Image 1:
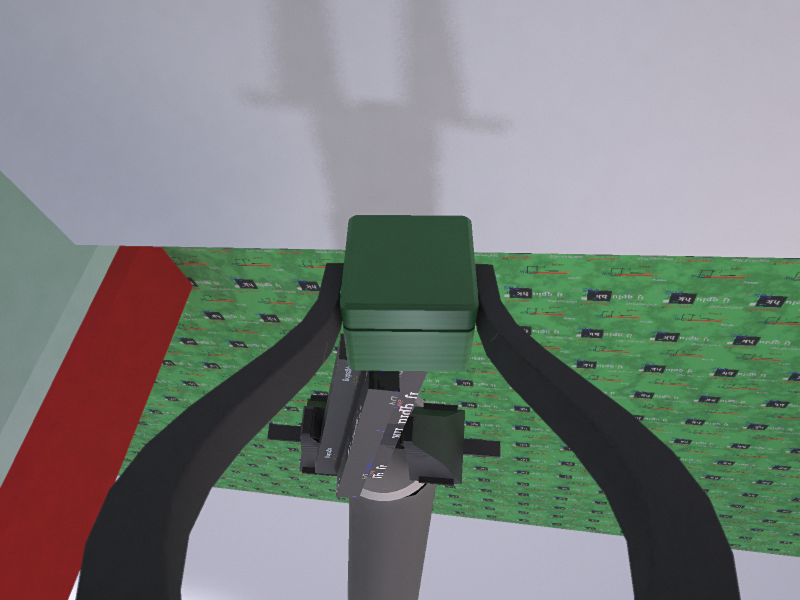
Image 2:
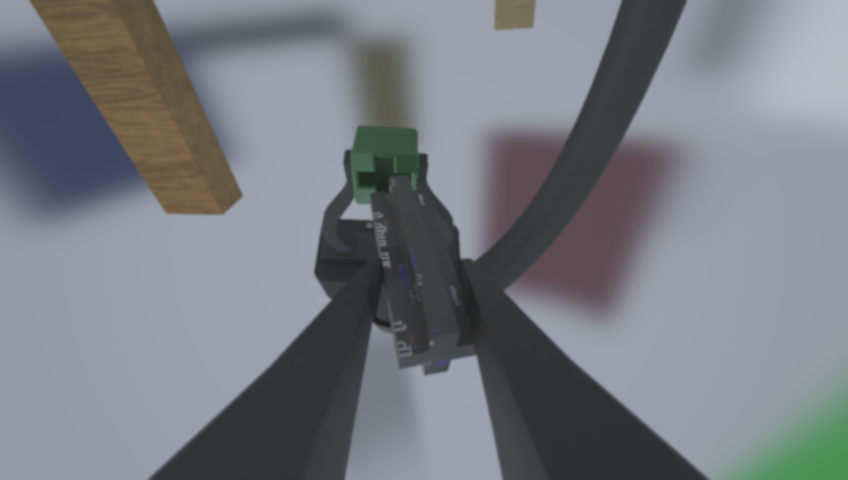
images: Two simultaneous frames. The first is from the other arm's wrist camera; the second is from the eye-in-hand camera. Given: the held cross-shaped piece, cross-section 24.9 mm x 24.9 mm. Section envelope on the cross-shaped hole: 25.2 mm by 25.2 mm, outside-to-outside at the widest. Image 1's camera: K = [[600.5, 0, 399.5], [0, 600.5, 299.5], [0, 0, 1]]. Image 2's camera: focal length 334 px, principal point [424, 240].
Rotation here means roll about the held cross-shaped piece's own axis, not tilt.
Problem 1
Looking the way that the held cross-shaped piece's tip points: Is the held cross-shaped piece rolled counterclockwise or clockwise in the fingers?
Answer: Clockwise
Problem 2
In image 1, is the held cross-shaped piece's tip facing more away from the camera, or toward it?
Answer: Toward
